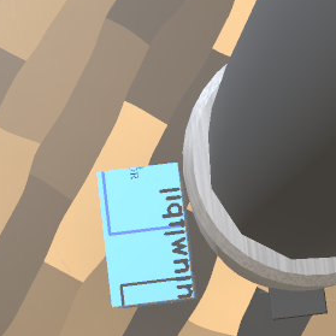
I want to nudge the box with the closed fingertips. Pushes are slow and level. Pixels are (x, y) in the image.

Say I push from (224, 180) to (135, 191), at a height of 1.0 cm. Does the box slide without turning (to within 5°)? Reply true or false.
false
